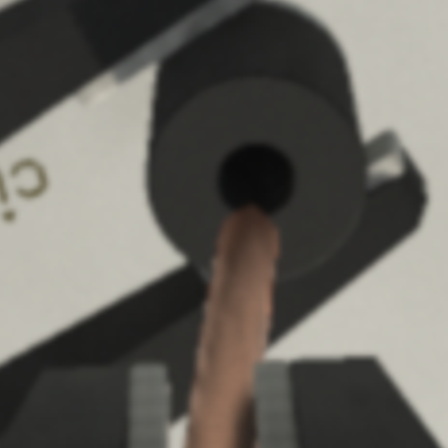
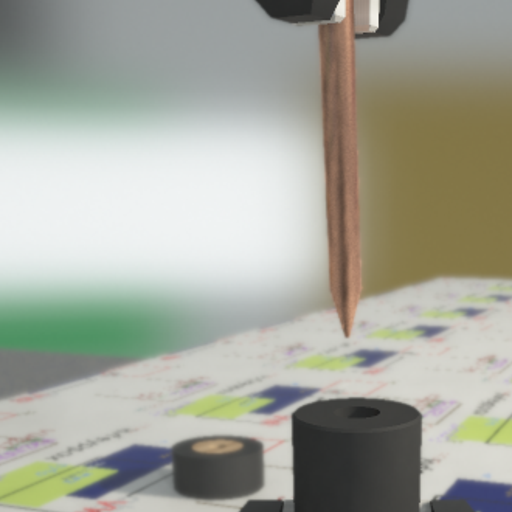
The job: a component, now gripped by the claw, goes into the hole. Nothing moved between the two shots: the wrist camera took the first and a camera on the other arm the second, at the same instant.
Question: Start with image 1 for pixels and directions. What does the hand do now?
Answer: Swing the component's tail end 3 deg right, pivoting on its tip. Move the component 1.2 mm to the far side. Then push it straight in.
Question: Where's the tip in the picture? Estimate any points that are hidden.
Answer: (252, 208)
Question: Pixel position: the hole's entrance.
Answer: (256, 180)
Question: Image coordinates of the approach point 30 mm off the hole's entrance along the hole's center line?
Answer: (263, 325)
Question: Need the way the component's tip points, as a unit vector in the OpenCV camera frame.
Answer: [0.10, -0.42, 0.90]
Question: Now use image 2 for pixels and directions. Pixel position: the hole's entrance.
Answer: (356, 412)
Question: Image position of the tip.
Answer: (347, 337)
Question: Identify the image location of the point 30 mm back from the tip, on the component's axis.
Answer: (338, 82)
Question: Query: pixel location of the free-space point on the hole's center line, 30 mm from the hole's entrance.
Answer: (356, 172)
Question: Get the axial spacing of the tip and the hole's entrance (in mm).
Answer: 9.9 mm
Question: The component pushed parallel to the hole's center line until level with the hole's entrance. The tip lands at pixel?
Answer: (347, 411)
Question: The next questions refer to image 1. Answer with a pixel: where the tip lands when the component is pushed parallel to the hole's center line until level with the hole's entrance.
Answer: (250, 166)
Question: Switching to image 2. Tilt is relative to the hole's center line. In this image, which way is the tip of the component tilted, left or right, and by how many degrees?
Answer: Right, 2 degrees
